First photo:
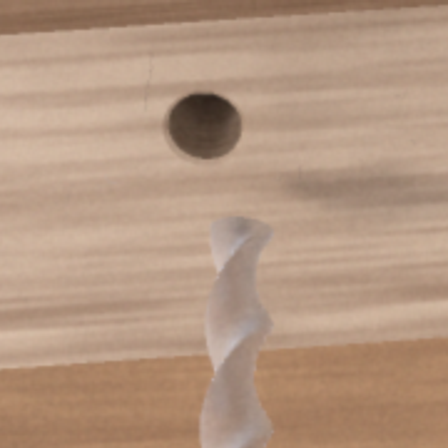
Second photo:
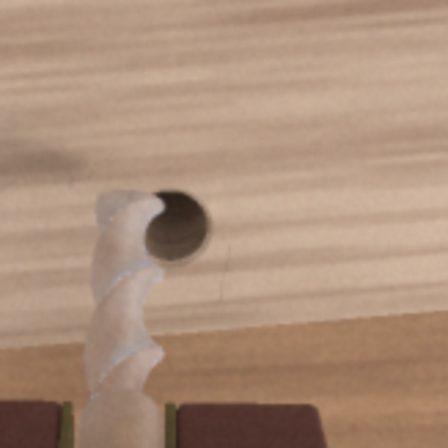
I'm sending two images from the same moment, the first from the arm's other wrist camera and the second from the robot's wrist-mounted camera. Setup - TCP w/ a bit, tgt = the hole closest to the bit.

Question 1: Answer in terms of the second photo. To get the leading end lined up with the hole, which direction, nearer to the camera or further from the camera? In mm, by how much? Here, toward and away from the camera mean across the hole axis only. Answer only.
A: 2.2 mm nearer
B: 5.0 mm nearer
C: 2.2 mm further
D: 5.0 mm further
D

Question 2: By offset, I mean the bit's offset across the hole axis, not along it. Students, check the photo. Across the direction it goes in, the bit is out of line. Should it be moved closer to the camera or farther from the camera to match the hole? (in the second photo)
Farther

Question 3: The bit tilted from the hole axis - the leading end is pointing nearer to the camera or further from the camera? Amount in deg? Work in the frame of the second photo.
0°
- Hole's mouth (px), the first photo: (205, 128)
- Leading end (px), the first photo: (242, 229)
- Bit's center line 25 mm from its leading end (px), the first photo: (237, 410)
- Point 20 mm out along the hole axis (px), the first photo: (197, 258)
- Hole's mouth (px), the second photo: (170, 227)
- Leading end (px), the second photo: (129, 203)
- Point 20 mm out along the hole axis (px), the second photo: (170, 329)
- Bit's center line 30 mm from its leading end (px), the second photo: (123, 371)
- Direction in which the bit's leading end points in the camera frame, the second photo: [-0.08, -0.48, 0.87]
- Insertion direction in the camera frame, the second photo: [-0.08, -0.48, 0.87]
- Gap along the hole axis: 7.6 mm
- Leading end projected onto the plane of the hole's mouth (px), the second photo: (131, 169)
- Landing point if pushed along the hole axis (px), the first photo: (243, 182)
